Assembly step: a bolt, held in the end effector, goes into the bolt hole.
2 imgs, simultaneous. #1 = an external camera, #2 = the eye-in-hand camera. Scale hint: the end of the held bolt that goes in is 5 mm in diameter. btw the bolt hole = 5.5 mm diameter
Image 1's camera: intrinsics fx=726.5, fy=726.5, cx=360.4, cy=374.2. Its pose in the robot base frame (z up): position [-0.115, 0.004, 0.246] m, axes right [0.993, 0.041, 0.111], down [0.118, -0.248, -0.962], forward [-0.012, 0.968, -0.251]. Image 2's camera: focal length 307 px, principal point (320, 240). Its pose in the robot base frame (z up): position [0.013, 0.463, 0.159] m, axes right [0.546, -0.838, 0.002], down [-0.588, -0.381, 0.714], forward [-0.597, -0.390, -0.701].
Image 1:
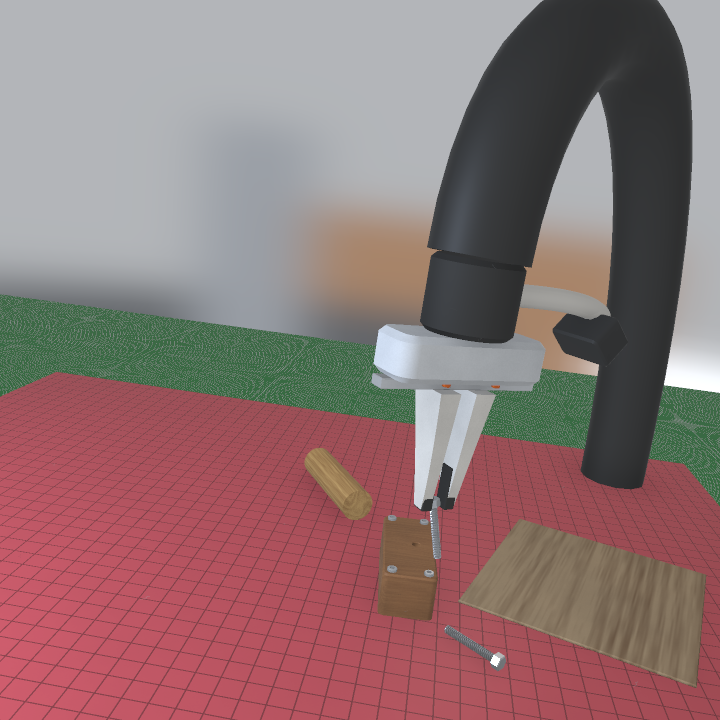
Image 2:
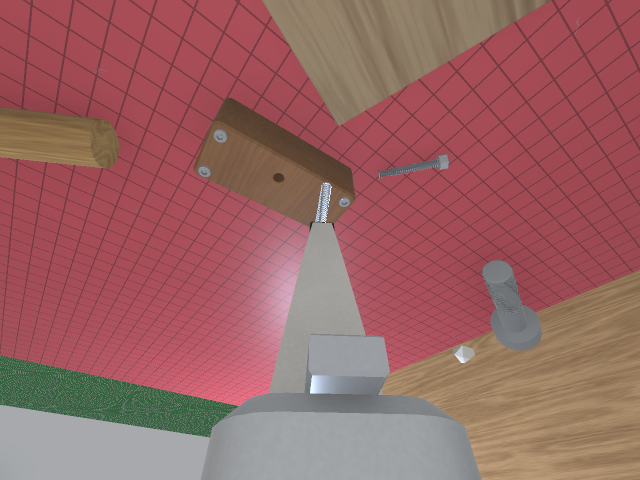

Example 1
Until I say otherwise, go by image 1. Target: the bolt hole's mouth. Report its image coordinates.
(416, 544)

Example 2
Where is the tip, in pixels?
(437, 557)

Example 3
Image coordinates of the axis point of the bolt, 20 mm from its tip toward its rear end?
(434, 527)

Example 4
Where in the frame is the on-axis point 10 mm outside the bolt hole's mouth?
(418, 530)

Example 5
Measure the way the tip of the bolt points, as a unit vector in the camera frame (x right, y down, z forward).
[0.10, 0.97, 0.22]

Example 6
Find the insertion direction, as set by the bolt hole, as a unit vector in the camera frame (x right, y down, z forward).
[-0.11, 0.96, 0.25]

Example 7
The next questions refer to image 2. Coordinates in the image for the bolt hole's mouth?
(278, 178)

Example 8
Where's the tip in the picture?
(326, 185)

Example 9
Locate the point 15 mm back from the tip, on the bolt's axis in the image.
(322, 208)

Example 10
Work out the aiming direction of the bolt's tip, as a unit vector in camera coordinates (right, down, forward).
[0.13, -0.81, 0.57]

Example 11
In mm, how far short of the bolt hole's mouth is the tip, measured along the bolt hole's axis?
3.9 mm

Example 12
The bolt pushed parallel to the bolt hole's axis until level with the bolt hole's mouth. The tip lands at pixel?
(326, 180)

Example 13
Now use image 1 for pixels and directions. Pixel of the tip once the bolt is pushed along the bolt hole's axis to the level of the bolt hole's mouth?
(436, 563)

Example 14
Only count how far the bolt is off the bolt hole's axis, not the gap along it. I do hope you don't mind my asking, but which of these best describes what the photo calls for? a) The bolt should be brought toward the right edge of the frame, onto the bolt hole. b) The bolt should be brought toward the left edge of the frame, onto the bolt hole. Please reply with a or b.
b

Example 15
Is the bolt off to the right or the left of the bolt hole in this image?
The right

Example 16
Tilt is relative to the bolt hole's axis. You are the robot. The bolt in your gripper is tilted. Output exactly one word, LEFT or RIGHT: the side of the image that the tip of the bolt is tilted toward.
RIGHT

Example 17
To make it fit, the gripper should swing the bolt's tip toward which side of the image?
Left

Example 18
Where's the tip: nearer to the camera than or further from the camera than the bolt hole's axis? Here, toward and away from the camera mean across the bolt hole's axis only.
nearer

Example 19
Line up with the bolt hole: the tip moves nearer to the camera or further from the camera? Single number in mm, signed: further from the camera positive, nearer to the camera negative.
19.7

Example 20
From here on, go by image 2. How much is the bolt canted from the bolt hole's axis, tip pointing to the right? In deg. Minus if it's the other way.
7

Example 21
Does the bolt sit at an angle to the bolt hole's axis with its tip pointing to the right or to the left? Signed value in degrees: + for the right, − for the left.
7
